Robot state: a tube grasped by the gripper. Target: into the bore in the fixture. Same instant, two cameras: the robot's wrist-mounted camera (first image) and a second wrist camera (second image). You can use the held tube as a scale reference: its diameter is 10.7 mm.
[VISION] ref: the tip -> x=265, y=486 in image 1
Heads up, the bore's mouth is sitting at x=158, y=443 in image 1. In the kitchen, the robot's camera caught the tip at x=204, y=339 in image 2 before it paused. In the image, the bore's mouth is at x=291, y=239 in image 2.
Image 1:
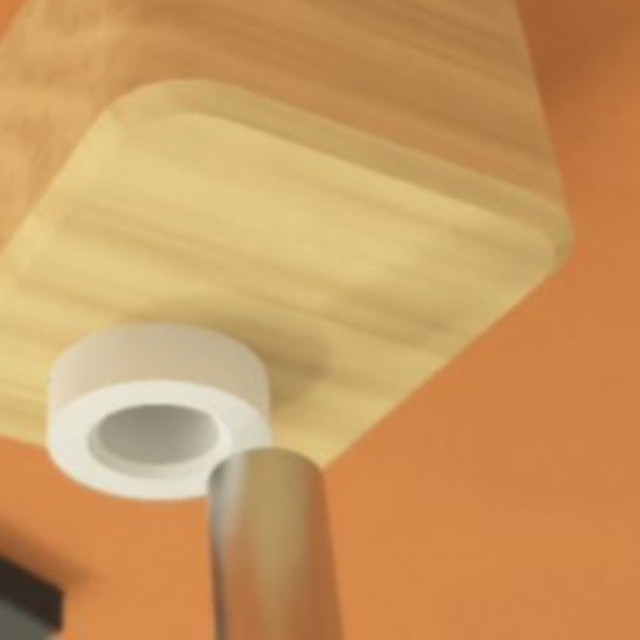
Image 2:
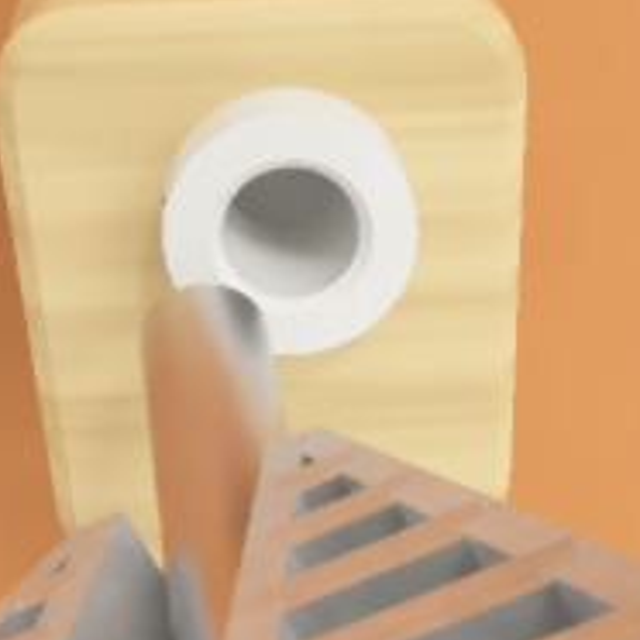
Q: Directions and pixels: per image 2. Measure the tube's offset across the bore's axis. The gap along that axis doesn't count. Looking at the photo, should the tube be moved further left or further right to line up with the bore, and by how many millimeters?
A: Further right, 8 mm
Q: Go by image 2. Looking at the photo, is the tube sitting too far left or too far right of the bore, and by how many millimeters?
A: Too far left, 8 mm
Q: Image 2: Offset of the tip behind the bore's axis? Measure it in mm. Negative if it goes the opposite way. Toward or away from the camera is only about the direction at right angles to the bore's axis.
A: 6
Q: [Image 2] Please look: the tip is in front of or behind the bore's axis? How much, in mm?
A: Behind, 6 mm
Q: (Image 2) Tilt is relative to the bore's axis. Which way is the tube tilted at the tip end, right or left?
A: Left
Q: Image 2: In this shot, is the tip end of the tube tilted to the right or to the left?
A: It's tilted to the left.
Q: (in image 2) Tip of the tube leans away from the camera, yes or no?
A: No
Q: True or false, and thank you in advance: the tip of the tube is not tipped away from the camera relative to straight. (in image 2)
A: True
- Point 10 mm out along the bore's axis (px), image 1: x=160, y=540
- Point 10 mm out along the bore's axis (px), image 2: x=298, y=289
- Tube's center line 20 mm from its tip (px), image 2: x=230, y=496
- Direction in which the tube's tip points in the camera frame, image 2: [-0.16, -0.69, 0.70]
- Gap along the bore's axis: 5 mm
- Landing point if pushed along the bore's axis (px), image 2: x=204, y=310
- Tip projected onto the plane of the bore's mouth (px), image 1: x=262, y=433
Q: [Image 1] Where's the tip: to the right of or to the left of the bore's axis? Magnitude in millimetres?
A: Right, 10 mm
